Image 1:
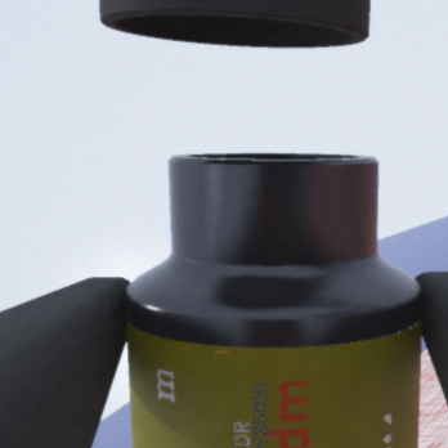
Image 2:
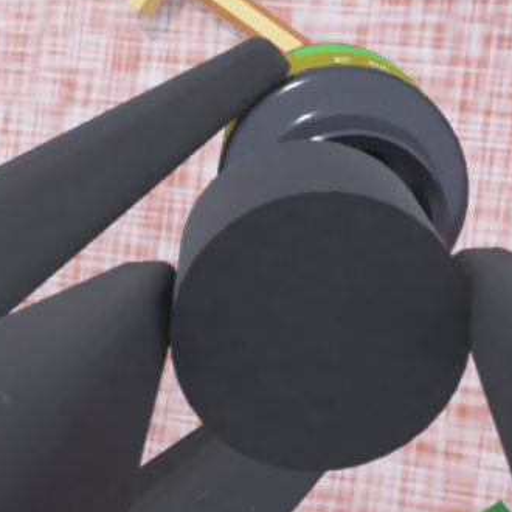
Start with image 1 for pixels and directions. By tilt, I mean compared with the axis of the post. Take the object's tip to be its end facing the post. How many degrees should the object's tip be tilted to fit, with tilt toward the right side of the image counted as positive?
2°
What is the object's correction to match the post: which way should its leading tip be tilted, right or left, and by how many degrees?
Right, 2 degrees
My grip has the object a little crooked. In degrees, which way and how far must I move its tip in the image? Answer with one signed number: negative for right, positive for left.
-2°
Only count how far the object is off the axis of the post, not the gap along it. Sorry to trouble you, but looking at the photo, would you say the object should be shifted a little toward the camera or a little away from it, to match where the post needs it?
away
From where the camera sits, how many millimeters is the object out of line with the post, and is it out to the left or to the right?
4.4 mm, to the left
